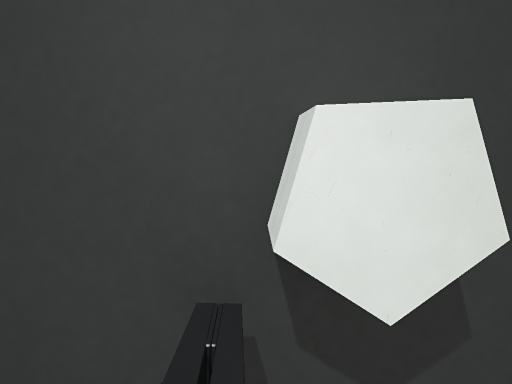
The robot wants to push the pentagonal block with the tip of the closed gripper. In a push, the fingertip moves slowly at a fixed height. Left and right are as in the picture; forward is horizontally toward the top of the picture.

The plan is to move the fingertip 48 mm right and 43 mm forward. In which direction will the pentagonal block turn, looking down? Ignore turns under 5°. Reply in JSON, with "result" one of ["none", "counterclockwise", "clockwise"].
{"result": "none"}

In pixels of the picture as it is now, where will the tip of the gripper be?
[339, 220]

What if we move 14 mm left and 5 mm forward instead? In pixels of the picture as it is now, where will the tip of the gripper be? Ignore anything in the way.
[184, 312]

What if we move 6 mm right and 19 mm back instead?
[234, 363]

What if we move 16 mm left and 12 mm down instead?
[186, 308]
